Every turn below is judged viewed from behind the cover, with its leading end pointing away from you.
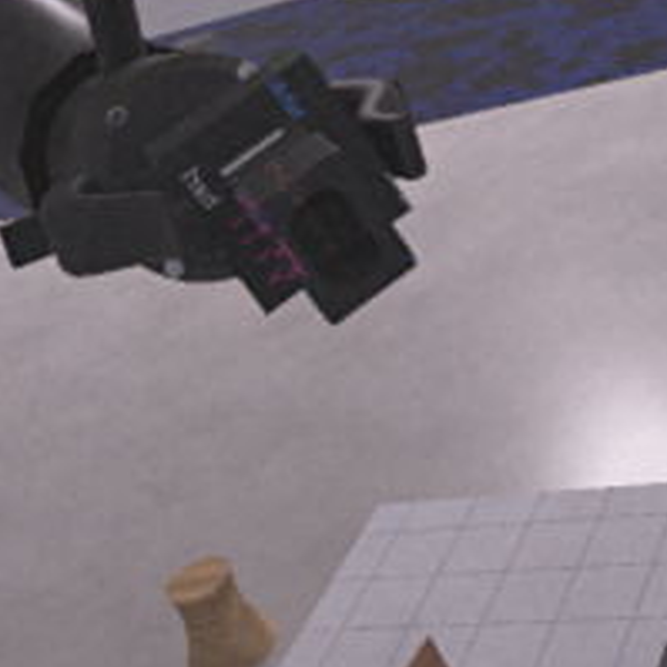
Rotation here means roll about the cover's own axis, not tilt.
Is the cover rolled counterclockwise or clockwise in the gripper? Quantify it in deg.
17.4° clockwise
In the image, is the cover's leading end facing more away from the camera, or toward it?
Toward
